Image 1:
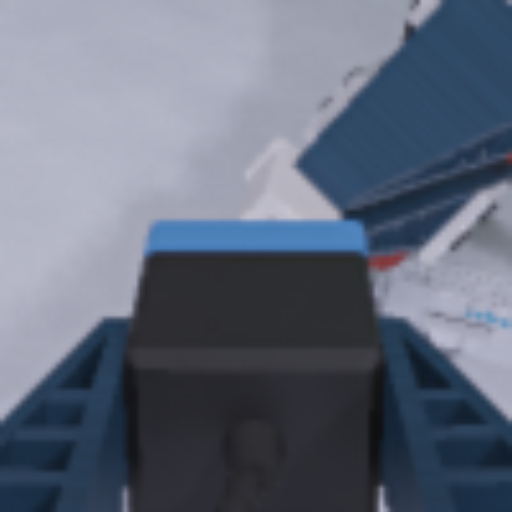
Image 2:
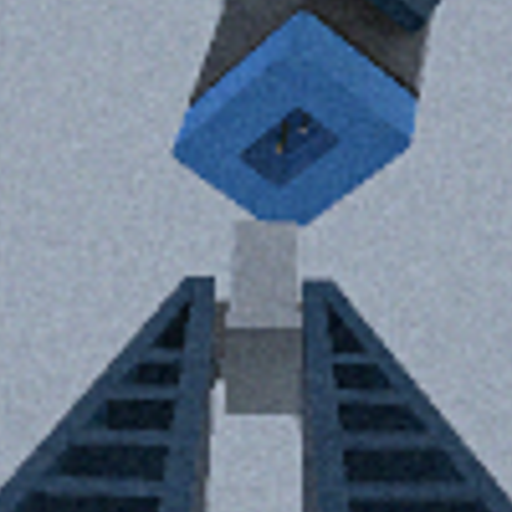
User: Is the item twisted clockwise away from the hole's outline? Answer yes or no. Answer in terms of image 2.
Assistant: No
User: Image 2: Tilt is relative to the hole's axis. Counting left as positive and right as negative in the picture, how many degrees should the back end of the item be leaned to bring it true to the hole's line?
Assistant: 10°
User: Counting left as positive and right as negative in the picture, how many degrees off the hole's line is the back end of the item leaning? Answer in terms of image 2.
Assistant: -10°
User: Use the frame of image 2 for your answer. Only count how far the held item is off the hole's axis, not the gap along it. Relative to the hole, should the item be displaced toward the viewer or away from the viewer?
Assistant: Away from the viewer
